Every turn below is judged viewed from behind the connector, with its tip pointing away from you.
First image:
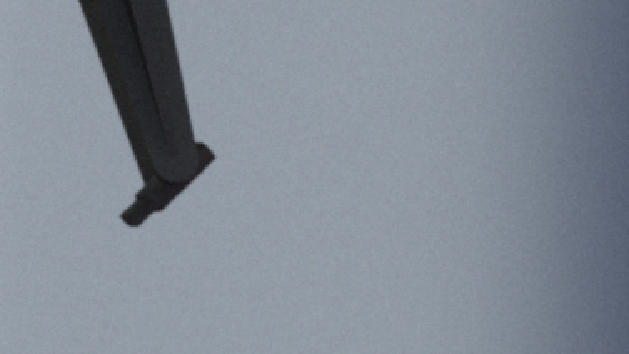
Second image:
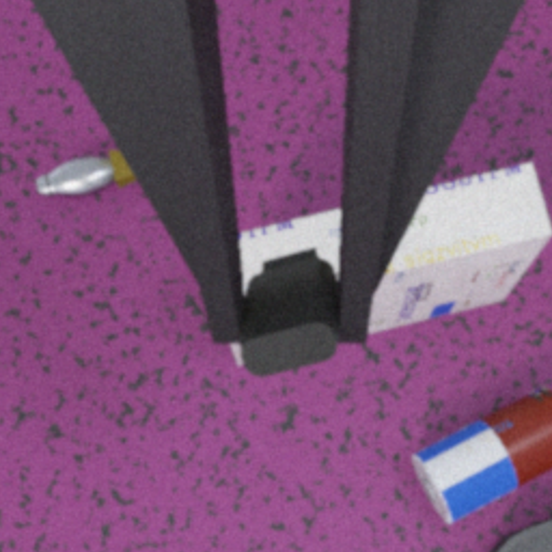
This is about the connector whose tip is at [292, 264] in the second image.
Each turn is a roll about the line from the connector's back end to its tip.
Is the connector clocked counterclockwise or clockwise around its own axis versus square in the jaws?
counterclockwise
